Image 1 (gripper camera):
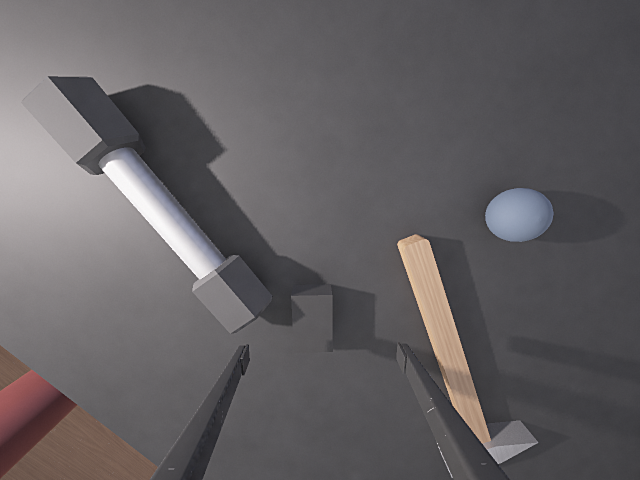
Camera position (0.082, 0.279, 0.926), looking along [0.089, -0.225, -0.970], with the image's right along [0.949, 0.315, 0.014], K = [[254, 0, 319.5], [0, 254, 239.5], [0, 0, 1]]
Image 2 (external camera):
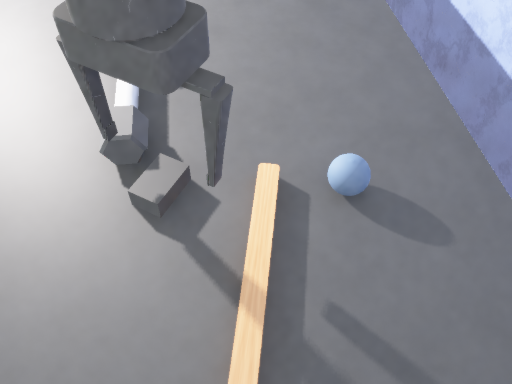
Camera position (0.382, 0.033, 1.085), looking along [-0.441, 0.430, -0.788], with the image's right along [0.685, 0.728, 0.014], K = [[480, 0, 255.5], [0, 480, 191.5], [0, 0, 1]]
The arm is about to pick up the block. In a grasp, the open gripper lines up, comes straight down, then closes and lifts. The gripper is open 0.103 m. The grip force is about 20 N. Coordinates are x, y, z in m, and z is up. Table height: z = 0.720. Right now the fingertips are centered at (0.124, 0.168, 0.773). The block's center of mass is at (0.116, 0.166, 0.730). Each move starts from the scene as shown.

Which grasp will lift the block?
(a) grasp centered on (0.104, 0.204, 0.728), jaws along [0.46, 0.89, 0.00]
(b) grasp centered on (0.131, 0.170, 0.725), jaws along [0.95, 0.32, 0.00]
(b)
